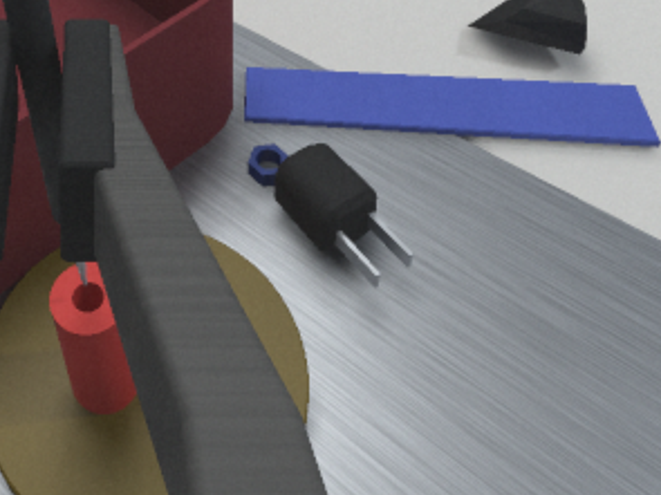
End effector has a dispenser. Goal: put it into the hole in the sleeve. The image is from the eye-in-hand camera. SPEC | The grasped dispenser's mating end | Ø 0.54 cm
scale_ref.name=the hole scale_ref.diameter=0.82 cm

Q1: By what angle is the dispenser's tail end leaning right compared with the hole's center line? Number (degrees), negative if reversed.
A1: 0
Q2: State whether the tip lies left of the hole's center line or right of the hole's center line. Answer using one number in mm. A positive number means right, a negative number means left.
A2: 0
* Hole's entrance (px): [88, 297]
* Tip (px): [85, 283]
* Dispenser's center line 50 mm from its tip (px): [57, 153]
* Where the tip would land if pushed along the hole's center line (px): [87, 297]
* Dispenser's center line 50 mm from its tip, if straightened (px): [57, 154]
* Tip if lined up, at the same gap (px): [85, 283]
